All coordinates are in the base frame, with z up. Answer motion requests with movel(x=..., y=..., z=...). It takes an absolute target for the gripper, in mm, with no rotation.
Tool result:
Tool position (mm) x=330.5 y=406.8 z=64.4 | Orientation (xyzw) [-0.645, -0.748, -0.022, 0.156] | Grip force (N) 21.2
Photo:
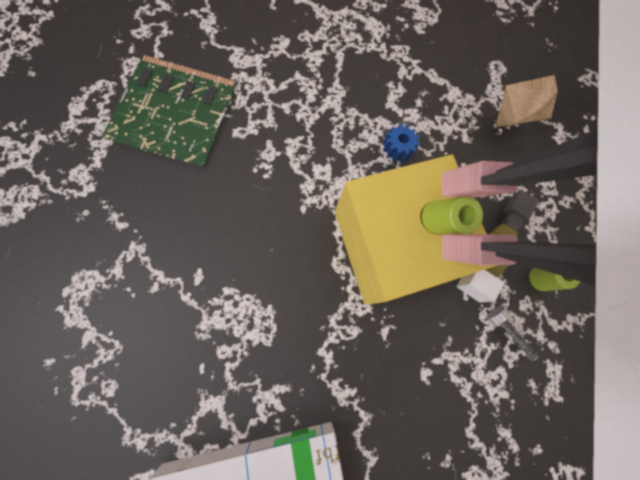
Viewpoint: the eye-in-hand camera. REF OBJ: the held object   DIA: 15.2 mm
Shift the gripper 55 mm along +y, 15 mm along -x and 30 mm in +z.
movel(x=315.5, y=461.8, z=94.4)
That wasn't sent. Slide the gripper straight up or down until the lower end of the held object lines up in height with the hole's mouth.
movel(x=330.5, y=406.8, z=60.4)
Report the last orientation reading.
[-0.645, -0.748, -0.022, 0.156]
